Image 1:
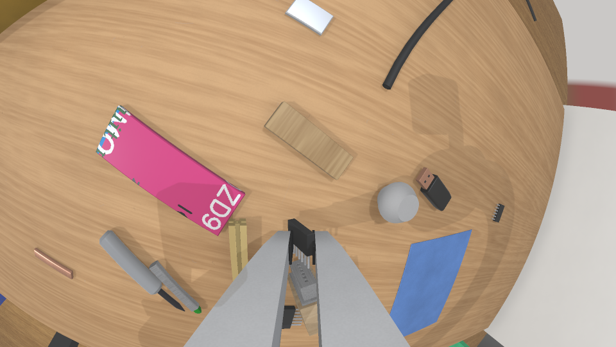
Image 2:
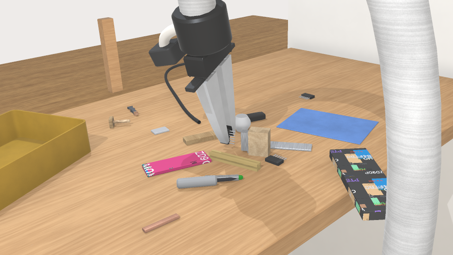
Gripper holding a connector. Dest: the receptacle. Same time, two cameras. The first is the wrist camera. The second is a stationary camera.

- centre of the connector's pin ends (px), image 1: [300, 260]
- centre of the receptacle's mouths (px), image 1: [302, 272]
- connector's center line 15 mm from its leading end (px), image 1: [300, 237]
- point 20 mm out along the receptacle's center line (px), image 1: [294, 245]
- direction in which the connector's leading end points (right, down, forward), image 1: [0.00, 0.98, 0.21]
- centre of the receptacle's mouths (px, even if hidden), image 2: [241, 140]
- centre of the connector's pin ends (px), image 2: [234, 137]
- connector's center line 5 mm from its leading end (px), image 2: [231, 137]
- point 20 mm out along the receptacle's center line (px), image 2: [228, 138]
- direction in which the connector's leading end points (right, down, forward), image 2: [0.88, 0.16, -0.45]
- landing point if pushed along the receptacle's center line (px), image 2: [241, 138]
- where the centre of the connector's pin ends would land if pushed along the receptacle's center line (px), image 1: [304, 273]

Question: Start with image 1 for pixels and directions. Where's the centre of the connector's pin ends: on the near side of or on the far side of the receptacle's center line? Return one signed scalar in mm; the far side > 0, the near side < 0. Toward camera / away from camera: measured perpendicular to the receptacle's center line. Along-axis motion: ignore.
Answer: -1.9

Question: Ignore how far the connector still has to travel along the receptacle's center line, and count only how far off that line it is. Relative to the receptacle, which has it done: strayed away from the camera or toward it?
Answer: toward

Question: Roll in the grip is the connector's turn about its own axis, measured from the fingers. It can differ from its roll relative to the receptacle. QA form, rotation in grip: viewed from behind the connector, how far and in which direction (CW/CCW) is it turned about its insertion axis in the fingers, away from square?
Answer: 30° CCW

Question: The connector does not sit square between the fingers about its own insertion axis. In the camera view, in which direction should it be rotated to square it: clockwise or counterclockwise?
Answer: Clockwise

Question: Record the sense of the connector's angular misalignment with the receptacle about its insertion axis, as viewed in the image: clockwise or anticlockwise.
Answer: anticlockwise

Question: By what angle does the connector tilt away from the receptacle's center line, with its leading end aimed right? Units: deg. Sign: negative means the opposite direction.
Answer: -12
